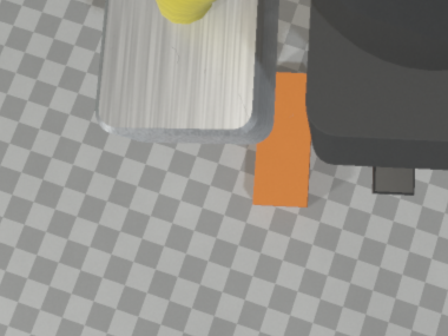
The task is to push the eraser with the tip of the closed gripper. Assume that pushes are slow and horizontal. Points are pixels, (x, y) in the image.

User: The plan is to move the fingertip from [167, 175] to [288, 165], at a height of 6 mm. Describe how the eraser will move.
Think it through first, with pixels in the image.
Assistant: In the image, it goes mostly right.
The center of mass is at [284, 139].
The push's line passes below the center of mass.
Pushing right, below the center of mass, turns it counterclockwise.
Answer: It slides, and turns counterclockwise by about 25° (seen from above).
